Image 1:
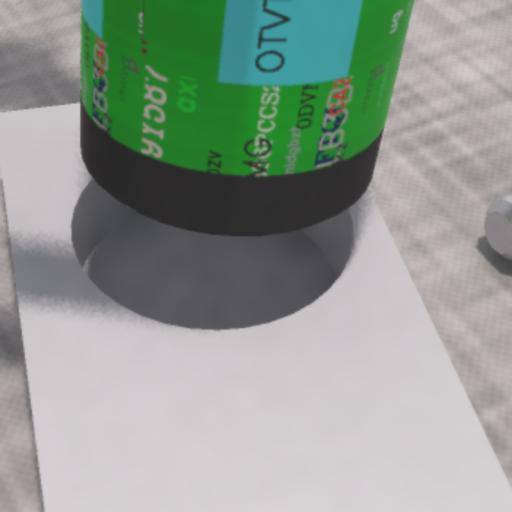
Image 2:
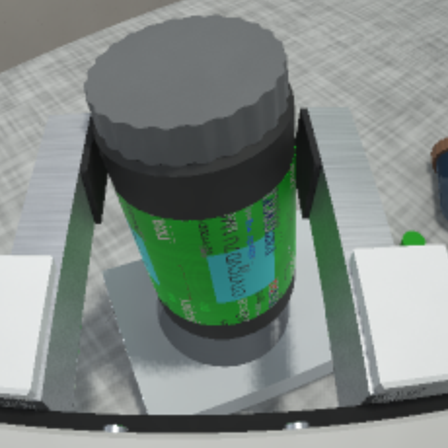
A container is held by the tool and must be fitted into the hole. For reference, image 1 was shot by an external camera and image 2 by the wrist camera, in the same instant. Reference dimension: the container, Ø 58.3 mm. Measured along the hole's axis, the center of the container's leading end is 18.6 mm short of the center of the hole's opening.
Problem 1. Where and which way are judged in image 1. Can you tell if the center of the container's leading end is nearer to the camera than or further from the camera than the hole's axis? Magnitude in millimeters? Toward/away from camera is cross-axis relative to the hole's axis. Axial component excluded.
0 mm
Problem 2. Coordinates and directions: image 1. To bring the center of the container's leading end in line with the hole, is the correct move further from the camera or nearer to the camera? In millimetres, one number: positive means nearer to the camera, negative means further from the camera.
0
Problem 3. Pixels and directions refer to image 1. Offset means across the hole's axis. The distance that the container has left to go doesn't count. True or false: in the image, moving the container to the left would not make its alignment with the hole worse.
True
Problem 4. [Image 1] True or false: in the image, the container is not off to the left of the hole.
True
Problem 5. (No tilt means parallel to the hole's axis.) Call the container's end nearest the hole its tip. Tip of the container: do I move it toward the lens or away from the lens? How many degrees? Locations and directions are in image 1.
Away from the lens, 9°
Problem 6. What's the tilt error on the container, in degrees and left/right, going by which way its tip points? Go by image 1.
3° left
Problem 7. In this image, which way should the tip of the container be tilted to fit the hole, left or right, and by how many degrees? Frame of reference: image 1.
Right, 3 degrees
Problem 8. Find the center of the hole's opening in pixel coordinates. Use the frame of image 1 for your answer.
x=211, y=223
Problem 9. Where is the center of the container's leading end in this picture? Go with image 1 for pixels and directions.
x=225, y=157
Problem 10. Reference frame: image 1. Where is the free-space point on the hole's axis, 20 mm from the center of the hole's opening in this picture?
x=214, y=150
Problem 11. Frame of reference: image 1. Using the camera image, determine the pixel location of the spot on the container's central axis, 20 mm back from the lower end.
x=236, y=64
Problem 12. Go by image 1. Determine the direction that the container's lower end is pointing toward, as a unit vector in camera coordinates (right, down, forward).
[-0.04, 0.74, 0.67]
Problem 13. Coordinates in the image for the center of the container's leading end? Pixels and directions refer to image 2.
x=225, y=279
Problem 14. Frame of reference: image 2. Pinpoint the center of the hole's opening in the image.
x=223, y=304
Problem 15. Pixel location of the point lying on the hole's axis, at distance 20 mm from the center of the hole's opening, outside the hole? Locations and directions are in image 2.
x=226, y=282
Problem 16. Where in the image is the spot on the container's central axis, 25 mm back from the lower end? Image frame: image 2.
x=219, y=244
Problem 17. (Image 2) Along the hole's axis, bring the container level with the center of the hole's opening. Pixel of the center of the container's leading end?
x=223, y=300
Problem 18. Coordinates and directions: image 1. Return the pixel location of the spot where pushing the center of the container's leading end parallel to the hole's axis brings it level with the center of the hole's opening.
x=221, y=224
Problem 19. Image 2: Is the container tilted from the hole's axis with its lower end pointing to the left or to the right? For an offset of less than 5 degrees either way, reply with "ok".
right
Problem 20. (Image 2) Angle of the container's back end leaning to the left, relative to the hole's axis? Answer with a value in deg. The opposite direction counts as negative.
9
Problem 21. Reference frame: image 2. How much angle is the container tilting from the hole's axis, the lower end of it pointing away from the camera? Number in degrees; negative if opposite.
-1
